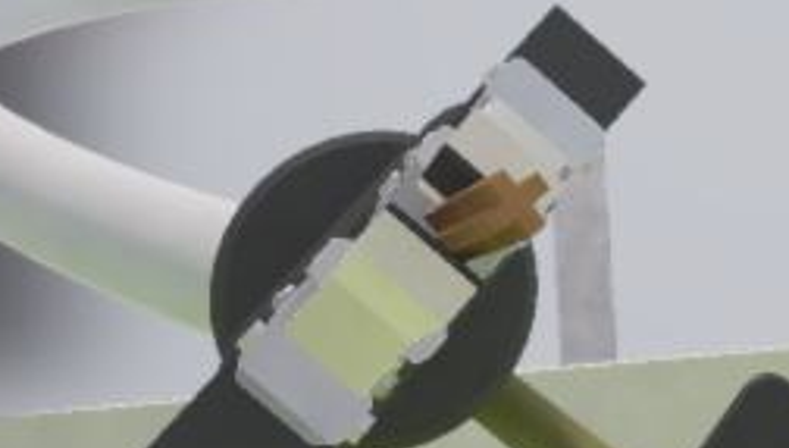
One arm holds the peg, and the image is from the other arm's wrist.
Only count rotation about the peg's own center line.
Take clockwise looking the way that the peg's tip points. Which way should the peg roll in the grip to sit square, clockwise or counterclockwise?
Clockwise
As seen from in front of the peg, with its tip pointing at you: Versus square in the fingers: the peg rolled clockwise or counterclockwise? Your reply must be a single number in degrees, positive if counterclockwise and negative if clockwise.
-9
